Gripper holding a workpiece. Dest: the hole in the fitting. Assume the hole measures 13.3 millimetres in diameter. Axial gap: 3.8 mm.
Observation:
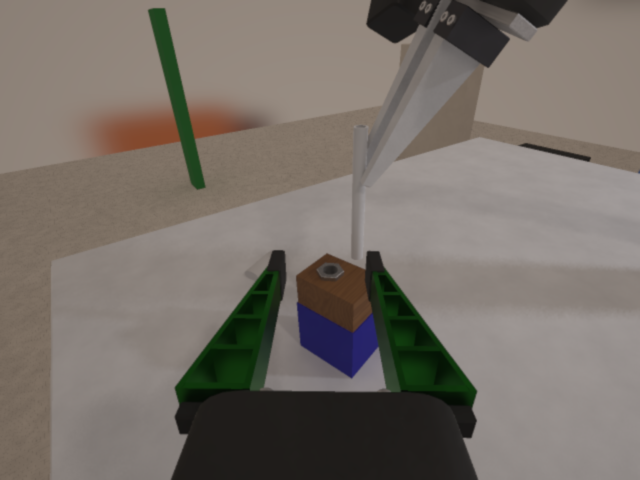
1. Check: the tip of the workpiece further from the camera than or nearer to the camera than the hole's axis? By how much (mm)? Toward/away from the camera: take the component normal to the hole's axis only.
Further, 14.6 mm
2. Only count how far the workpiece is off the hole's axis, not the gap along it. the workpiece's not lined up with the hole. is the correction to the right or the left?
to the left
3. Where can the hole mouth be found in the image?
(330, 269)
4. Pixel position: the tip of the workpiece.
(356, 256)
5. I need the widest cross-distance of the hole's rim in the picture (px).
15 px
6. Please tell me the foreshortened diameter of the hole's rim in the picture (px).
9 px
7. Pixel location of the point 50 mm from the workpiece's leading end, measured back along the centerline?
(358, 205)
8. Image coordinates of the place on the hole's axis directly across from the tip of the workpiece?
(330, 266)
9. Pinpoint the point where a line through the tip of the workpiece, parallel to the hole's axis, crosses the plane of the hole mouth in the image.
(356, 260)
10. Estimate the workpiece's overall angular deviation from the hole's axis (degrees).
0 degrees
